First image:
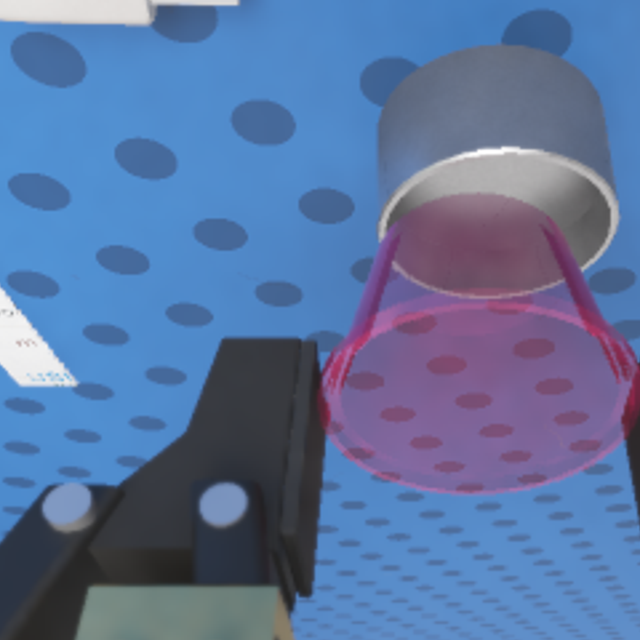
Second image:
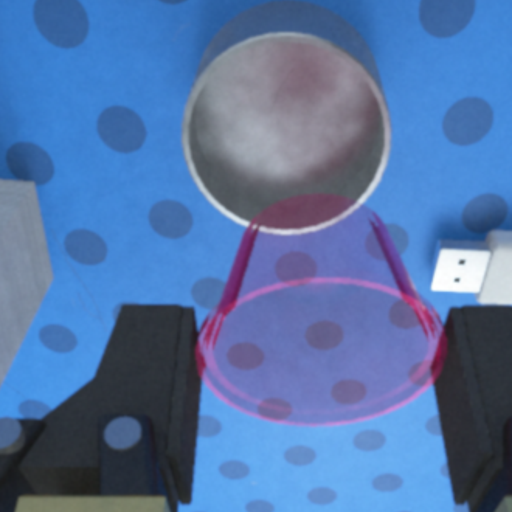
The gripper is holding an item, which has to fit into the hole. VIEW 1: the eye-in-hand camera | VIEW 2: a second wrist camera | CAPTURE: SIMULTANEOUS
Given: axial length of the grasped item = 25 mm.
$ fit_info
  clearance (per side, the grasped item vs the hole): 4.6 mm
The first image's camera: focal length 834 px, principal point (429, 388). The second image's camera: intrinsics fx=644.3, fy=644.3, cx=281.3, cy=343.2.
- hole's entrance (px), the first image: (497, 234)
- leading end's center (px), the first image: (472, 270)
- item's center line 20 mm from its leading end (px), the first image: (478, 383)
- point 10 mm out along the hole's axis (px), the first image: (501, 286)
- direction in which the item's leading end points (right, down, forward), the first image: [0.00, -0.79, 0.61]
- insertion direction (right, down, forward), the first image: [-0.03, -0.90, 0.44]
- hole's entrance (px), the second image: (286, 145)
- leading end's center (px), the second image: (315, 253)
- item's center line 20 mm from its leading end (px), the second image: (319, 340)
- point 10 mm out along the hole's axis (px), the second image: (285, 170)
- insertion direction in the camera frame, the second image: [0.02, -0.66, 0.75]
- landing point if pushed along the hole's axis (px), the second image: (313, 208)
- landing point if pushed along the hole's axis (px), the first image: (467, 181)
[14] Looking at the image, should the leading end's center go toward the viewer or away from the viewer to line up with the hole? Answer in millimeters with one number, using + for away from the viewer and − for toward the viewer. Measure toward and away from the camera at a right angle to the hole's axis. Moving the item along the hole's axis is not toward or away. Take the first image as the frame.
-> +13.7
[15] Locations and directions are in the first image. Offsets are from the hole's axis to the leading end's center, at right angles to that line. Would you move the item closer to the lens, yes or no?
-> No
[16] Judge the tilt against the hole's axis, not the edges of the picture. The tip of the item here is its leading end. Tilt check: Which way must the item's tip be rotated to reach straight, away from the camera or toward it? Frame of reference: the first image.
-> The tip must be rotated 11.2° toward the camera.
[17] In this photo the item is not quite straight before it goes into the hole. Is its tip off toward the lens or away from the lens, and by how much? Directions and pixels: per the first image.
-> Away from the lens, 11.2°
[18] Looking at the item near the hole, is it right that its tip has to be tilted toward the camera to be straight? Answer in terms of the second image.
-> No
